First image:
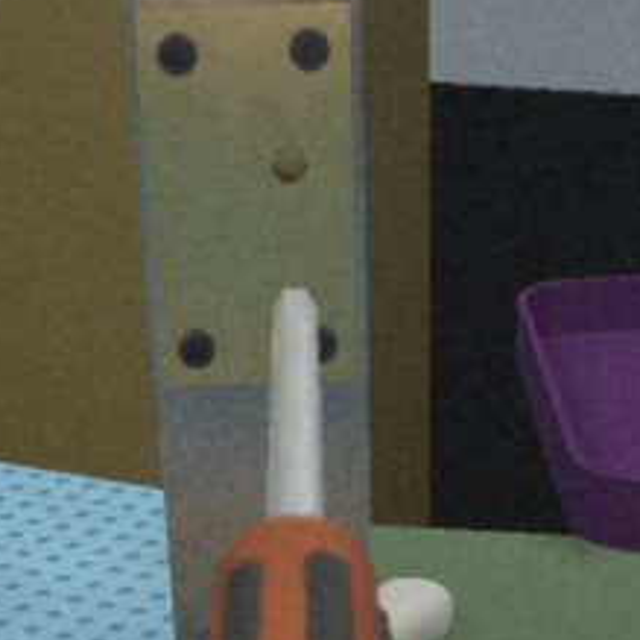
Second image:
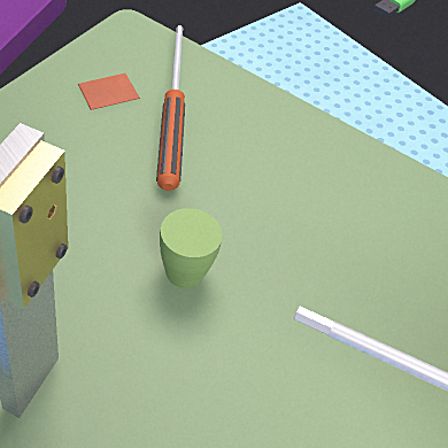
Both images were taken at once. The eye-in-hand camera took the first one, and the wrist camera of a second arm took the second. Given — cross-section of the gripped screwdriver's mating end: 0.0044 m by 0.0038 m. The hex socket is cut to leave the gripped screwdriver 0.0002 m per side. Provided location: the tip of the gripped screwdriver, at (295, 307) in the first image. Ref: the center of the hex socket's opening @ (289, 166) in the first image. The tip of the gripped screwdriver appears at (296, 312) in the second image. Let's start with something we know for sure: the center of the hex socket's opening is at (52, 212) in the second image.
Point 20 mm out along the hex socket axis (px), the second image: (106, 237)
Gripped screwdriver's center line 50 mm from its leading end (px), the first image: (295, 495)
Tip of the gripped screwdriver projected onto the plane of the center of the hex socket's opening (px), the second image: (53, 201)
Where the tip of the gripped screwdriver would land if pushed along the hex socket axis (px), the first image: (295, 132)
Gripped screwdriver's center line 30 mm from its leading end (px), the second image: (406, 362)
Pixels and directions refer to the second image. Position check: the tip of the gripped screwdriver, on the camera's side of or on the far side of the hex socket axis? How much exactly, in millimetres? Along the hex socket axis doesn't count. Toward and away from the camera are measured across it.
Camera's side, 3 mm
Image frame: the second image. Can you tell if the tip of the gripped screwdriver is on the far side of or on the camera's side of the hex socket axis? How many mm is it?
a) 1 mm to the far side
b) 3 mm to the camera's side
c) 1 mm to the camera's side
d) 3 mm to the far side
b
